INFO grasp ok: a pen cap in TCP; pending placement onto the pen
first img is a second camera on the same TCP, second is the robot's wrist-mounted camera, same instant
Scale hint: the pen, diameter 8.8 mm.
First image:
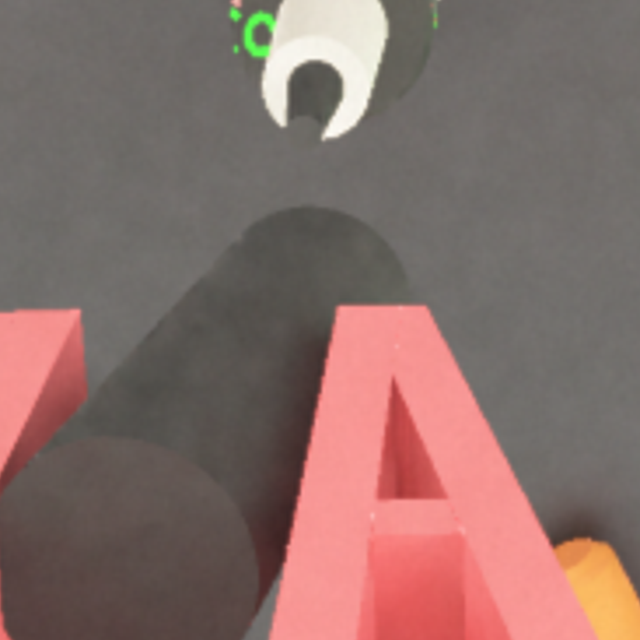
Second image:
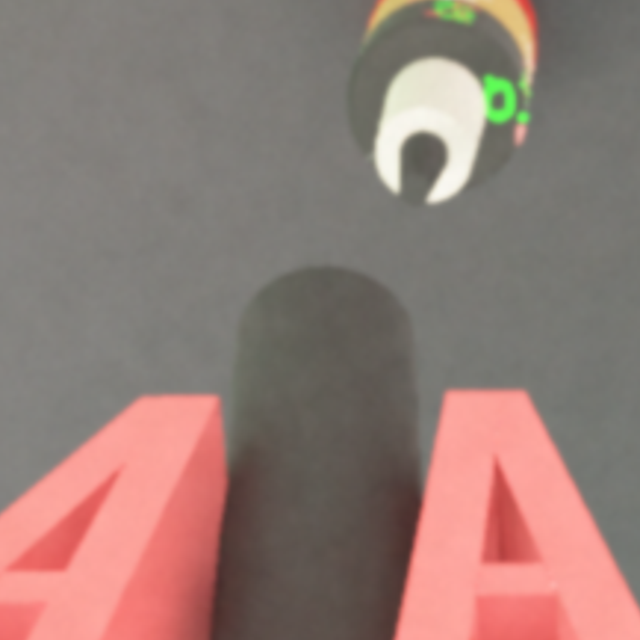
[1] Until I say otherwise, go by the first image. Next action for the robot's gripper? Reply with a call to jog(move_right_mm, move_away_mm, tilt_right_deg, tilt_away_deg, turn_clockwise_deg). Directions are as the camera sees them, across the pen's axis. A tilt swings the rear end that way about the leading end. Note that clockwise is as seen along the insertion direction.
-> jog(-3.1, 1.6, 7, 6, 0)
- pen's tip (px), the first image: (303, 133)
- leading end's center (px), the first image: (313, 303)
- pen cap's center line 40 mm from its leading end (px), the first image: (153, 525)
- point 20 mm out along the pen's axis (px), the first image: (277, 233)
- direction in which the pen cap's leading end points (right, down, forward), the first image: [0.08, -0.28, 0.96]
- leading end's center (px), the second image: (325, 344)
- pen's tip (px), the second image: (414, 190)
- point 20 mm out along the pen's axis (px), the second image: (394, 269)
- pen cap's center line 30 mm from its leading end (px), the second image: (321, 601)
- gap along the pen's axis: 33.5 mm
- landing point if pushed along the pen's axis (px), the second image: (371, 199)
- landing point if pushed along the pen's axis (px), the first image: (352, 123)
